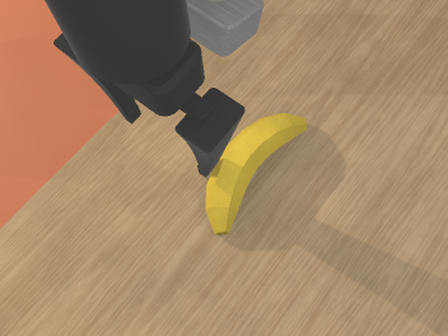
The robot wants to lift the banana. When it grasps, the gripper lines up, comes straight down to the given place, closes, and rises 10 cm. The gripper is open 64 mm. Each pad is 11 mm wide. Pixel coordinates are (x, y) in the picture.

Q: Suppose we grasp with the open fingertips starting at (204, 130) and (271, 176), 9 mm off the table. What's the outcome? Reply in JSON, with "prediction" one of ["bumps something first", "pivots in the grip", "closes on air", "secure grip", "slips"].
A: {"prediction": "secure grip"}
